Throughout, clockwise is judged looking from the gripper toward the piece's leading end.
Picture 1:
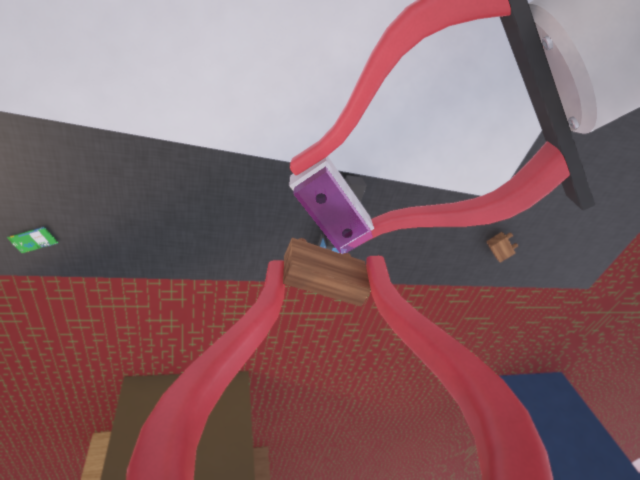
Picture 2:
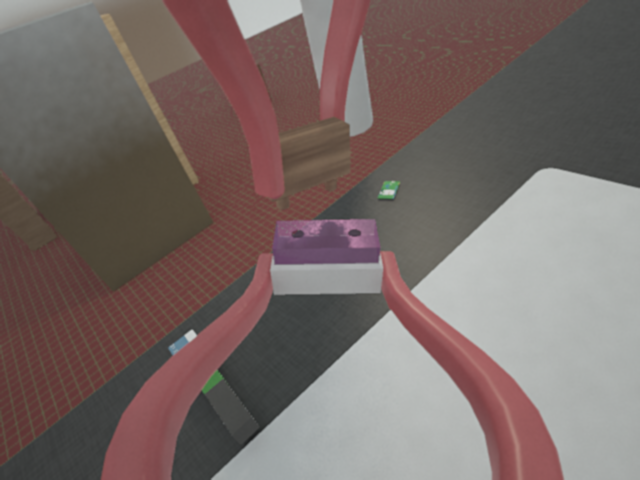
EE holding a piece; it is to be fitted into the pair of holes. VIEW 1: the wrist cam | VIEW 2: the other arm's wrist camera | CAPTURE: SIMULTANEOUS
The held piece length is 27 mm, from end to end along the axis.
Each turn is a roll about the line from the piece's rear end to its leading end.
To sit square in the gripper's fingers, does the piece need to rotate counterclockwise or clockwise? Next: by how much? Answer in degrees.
Counterclockwise, 26 degrees
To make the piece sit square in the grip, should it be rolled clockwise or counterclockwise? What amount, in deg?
Counterclockwise, 26 degrees
